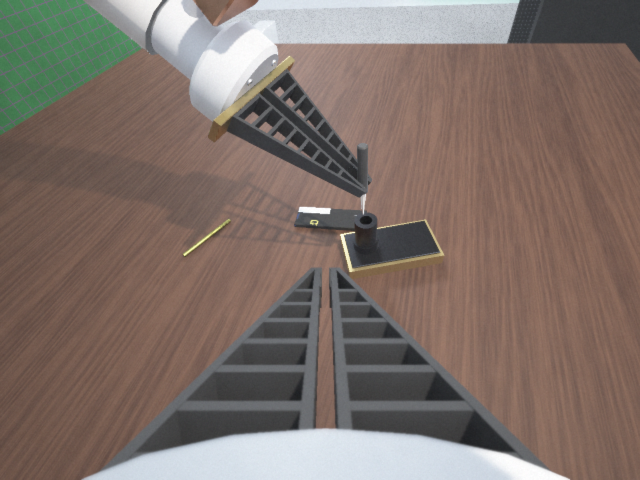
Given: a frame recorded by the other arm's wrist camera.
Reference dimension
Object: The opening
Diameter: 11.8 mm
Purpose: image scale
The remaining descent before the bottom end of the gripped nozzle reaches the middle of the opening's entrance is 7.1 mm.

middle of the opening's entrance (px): (365, 220)
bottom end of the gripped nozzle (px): (363, 214)
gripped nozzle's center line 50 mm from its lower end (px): (362, 169)
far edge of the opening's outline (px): (365, 215)
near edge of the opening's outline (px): (366, 224)
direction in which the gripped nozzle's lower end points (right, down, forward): [0.09, 0.65, 0.75]
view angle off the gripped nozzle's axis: 46°
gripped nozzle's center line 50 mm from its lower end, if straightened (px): (362, 169)
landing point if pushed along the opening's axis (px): (363, 219)
